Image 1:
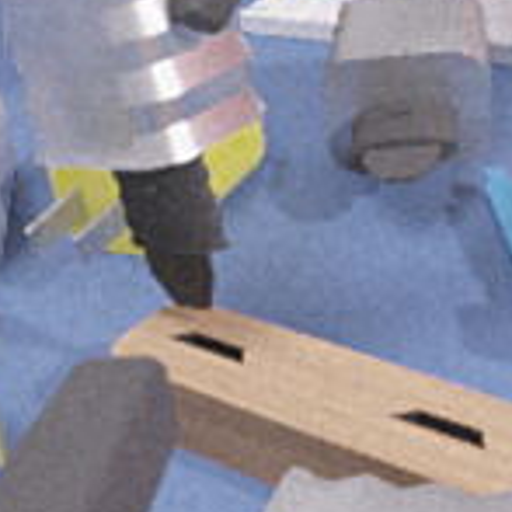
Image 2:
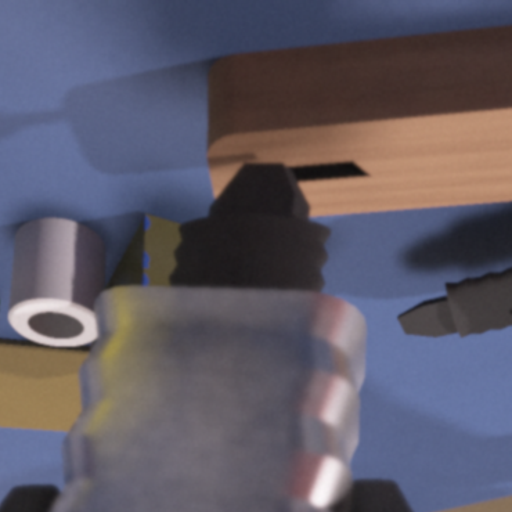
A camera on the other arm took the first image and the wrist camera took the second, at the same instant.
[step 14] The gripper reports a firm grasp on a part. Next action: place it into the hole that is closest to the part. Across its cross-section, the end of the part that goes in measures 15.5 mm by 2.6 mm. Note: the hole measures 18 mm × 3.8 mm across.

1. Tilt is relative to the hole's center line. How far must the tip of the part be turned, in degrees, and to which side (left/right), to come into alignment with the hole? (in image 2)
8 degrees, left
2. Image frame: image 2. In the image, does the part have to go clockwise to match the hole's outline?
Yes.
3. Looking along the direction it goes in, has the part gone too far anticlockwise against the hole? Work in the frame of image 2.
Yes
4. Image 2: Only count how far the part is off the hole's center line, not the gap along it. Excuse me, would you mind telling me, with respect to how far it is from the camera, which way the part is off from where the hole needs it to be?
Too near the camera
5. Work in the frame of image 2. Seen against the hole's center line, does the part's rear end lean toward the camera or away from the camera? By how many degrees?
toward, 3 degrees
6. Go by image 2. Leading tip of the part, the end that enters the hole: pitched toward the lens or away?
Away
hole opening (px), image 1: (211, 345)
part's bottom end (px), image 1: (196, 307)
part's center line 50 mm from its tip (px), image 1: (121, 25)
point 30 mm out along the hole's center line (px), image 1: (176, 185)
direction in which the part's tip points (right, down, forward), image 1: [0.15, 0.87, 0.48]
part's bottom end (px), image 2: (263, 166)
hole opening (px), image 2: (314, 172)
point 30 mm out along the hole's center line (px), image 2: (322, 344)
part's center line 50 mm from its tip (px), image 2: (214, 474)
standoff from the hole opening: 2.3 mm
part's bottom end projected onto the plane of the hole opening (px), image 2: (263, 153)
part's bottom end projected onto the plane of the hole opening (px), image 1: (199, 318)
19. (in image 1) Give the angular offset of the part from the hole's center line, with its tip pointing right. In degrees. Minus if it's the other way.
3
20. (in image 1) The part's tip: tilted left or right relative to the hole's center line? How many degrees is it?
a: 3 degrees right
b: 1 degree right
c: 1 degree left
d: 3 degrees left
a
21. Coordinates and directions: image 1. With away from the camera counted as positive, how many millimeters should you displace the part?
-9.2 mm
